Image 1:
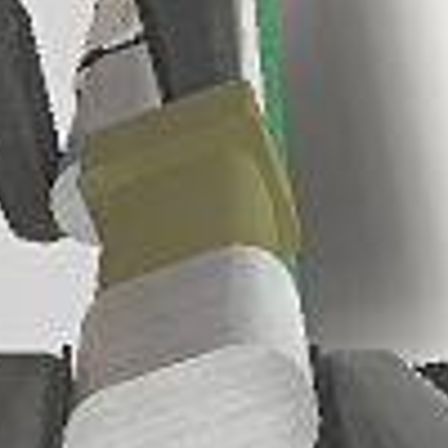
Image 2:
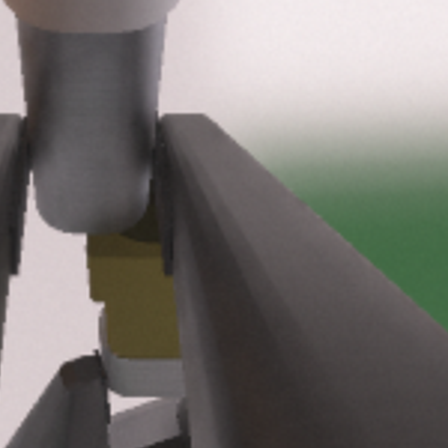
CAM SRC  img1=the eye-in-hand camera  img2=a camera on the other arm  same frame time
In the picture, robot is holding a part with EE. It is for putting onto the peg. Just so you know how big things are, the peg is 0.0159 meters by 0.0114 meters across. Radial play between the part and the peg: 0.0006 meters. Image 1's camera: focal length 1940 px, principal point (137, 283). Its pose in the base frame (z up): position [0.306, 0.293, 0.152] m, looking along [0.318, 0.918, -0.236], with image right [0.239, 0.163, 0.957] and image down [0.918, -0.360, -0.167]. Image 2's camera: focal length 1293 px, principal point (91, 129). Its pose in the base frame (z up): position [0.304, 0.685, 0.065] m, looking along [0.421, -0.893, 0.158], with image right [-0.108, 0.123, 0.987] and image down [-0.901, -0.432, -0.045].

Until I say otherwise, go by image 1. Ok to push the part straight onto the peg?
Not yet. Move the part 9 mm left and 5 mm away from the camera. Then guide it straight on.
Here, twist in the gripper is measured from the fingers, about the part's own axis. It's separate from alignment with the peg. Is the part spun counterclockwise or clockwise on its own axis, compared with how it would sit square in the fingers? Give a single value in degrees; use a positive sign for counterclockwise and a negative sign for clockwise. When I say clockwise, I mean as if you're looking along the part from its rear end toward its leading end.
20
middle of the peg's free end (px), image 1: (113, 197)
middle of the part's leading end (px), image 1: (189, 168)
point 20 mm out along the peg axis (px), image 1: (103, 248)
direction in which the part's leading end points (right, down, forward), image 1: [0.02, -0.31, 0.95]
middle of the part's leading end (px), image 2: (164, 200)
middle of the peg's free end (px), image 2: (91, 195)
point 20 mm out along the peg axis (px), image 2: (91, 244)
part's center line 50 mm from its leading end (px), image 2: (157, 311)
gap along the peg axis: 1 mm
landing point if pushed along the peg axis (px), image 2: (164, 199)
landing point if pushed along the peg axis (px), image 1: (189, 167)
